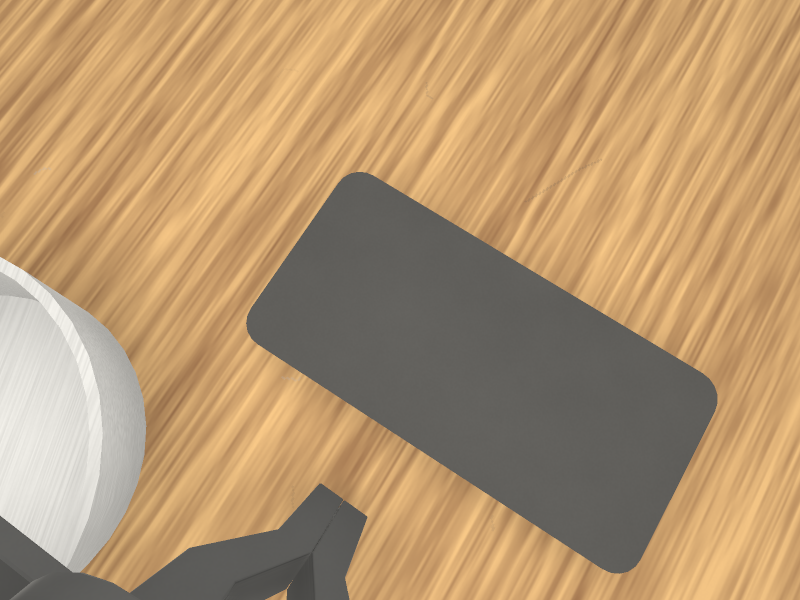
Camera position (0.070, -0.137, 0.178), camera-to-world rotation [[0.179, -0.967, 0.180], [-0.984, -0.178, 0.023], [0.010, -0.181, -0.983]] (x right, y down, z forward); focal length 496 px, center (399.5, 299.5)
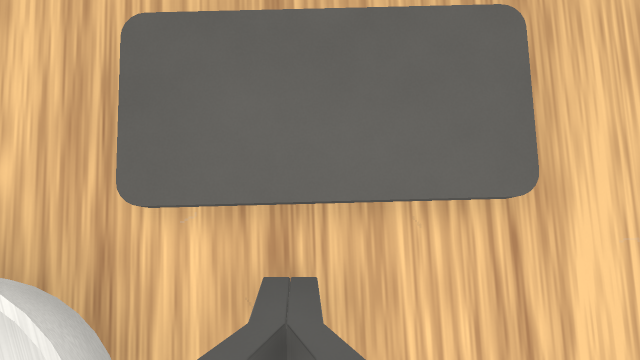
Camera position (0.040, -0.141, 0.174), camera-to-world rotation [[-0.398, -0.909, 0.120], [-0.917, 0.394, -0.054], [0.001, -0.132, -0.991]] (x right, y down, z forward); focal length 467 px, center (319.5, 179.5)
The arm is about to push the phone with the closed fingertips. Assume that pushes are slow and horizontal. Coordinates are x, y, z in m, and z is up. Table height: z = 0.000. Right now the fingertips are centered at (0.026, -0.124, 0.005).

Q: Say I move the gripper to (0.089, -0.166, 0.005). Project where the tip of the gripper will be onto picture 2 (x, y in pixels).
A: (329, 94)

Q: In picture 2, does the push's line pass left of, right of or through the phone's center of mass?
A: Through it

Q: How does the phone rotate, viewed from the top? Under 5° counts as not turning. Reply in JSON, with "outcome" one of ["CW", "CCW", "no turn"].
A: {"outcome": "no turn"}

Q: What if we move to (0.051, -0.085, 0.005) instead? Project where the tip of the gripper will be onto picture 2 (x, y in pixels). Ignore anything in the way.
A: (160, 277)

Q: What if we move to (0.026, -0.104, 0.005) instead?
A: (238, 322)
